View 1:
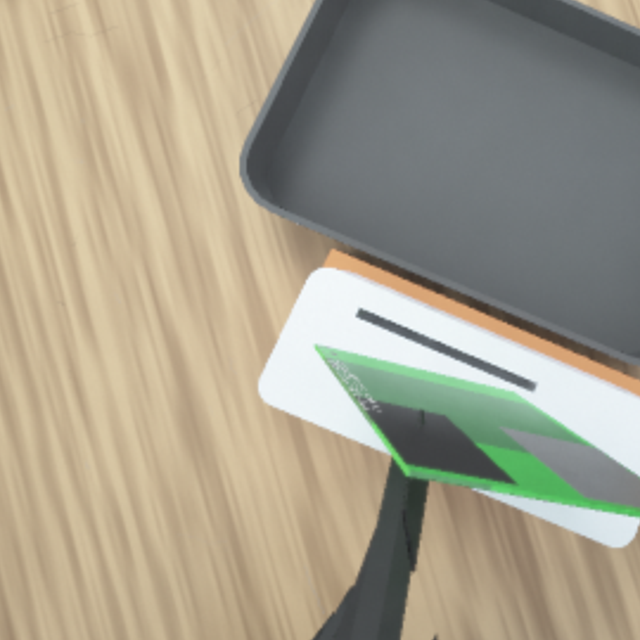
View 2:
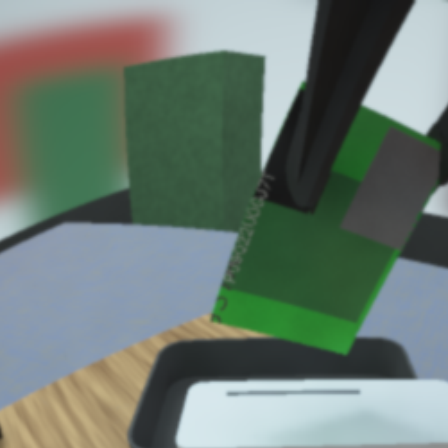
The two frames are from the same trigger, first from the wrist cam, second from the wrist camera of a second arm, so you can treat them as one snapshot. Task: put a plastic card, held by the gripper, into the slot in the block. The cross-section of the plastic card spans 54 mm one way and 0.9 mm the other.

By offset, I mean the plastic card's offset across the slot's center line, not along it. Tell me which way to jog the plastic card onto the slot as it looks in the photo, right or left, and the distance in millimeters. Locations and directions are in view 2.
Right, 5.0 millimeters

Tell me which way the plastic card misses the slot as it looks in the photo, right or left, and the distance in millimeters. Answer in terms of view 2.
Left, 5.0 millimeters

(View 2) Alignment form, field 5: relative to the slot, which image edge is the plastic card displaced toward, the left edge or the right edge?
Left edge

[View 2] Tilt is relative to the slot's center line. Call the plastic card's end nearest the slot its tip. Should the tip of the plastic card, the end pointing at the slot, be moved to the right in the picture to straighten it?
Yes

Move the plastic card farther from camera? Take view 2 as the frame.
Yes

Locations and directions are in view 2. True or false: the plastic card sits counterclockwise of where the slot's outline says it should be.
True.

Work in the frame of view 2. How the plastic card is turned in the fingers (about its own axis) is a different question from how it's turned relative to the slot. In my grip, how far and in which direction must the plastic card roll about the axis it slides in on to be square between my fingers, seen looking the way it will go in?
18.5° counterclockwise

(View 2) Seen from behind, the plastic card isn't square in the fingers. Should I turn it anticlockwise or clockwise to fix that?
anticlockwise
